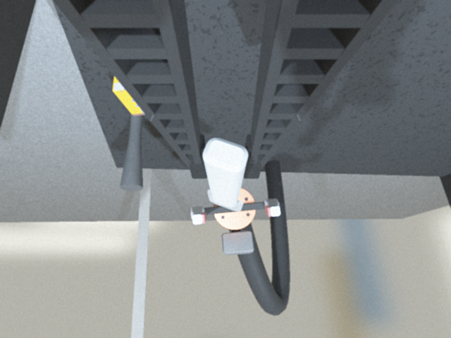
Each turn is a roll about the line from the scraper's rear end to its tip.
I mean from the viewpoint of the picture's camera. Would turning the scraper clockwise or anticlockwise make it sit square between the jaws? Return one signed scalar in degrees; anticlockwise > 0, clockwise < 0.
20
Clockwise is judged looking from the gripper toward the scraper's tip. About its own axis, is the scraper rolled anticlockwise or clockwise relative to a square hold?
clockwise
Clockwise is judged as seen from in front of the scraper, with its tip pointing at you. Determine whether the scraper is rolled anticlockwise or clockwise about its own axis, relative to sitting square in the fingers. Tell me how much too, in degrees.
20° anticlockwise
